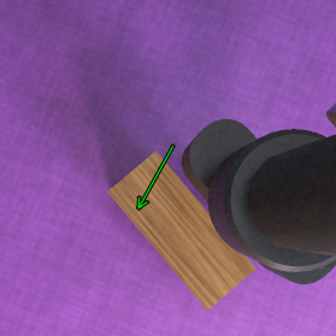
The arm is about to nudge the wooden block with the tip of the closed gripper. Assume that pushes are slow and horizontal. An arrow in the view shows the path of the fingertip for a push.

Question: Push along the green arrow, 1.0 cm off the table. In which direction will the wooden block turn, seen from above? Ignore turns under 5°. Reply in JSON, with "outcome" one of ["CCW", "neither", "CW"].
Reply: {"outcome": "CCW"}

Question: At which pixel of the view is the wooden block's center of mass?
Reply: (178, 228)

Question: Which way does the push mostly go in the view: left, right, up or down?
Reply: down

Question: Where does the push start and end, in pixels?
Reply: From (173, 145) to (138, 207)
